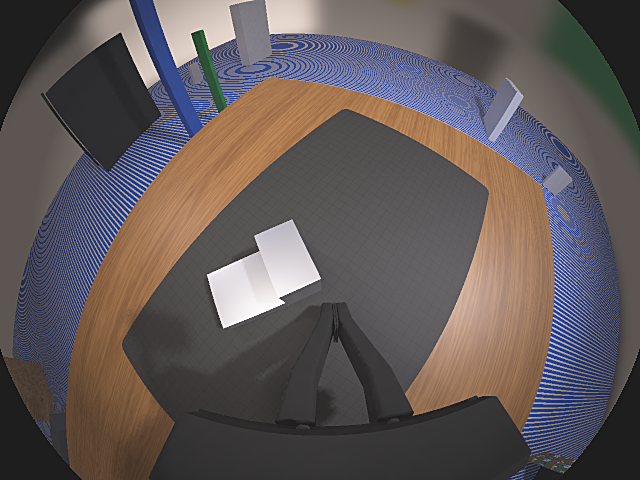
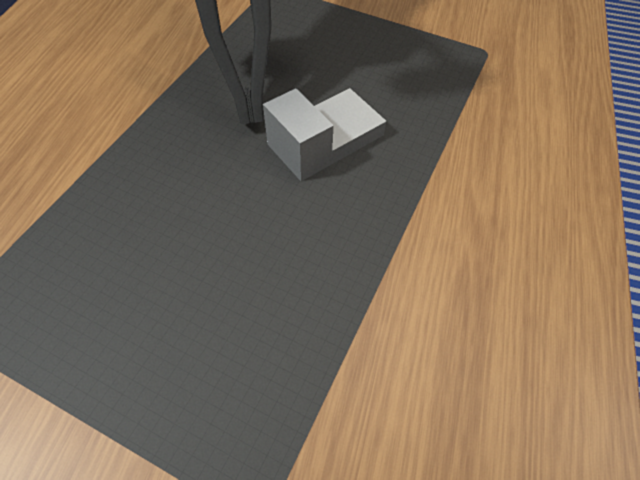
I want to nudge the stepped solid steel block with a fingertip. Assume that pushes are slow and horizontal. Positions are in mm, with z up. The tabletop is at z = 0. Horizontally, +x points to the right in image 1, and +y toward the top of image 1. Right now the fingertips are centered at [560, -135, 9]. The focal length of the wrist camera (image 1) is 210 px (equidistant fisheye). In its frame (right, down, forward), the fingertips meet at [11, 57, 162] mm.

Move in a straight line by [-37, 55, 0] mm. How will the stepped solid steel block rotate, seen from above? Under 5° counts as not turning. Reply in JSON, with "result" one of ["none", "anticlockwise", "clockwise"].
{"result": "anticlockwise"}

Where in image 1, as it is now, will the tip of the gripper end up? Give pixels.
[290, 248]

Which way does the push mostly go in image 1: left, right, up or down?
up

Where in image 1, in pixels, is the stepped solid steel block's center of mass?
[270, 276]

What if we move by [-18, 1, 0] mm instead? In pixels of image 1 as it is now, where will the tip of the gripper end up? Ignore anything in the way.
[311, 310]
